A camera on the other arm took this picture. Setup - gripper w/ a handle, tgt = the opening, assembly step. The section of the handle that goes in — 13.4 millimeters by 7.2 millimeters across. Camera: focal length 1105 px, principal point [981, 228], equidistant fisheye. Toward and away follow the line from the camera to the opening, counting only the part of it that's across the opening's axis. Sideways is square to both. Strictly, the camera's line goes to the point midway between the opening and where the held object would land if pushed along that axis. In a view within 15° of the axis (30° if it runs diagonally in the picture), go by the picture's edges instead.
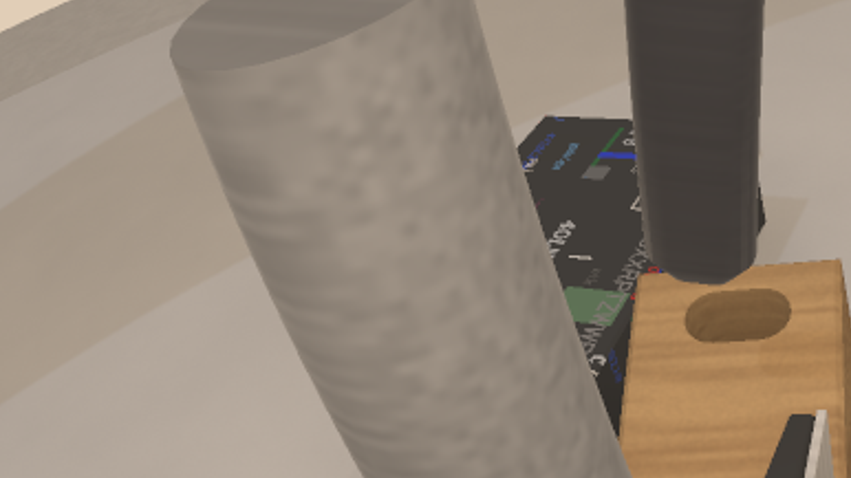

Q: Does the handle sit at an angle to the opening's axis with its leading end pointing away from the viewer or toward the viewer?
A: Away
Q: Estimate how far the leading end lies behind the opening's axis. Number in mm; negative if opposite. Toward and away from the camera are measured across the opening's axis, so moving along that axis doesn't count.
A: -7.6
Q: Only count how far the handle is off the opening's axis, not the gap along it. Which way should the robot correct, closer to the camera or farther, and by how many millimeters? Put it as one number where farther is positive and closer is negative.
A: +7.6 mm
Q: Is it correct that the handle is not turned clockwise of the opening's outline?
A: No
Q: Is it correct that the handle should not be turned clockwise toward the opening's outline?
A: Yes
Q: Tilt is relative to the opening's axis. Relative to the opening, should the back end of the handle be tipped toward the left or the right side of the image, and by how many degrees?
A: Toward the left side, 8.9 degrees
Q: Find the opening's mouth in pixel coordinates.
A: [737, 315]
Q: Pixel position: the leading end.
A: [701, 269]
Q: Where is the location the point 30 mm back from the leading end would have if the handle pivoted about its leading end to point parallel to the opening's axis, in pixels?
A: [645, 79]
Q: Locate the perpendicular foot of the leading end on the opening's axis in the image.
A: [709, 219]
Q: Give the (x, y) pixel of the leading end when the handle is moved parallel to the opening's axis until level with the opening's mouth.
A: [731, 363]
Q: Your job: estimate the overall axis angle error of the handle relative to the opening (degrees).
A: 10.3°
